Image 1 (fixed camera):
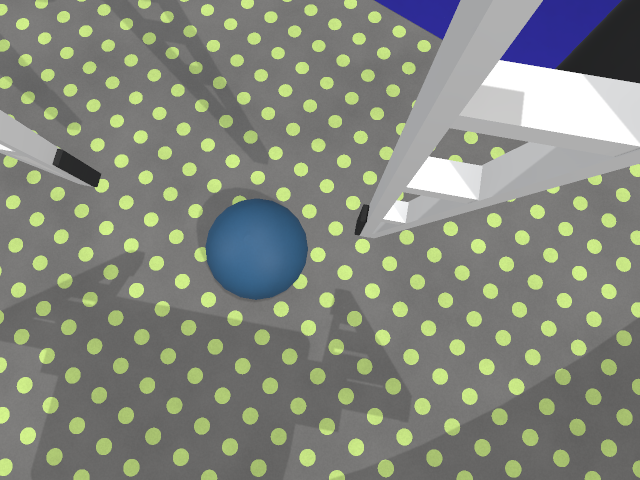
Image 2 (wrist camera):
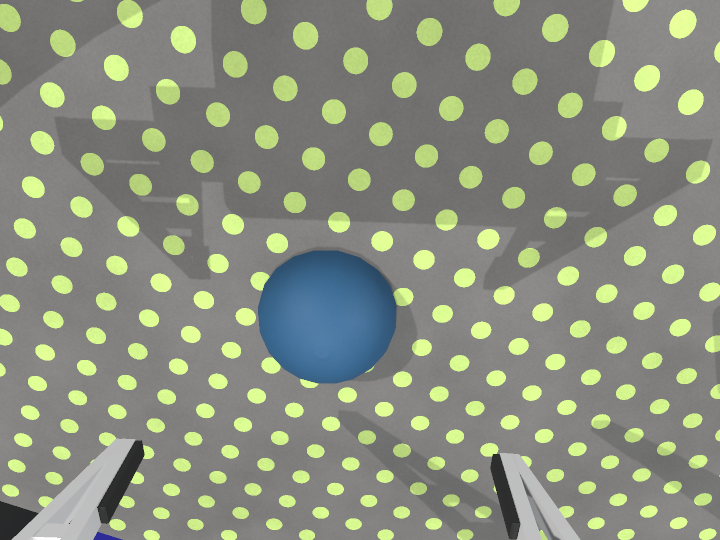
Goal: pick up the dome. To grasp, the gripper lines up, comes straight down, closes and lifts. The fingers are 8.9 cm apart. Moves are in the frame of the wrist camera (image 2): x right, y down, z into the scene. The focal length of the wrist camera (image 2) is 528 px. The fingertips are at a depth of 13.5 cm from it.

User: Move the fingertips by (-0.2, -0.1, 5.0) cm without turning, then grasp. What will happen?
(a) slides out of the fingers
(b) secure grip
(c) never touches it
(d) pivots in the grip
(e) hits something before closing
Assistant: c

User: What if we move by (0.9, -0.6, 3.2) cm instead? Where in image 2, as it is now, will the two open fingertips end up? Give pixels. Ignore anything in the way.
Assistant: (213, 395) and (494, 406)

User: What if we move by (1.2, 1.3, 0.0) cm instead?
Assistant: (190, 497) and (538, 510)
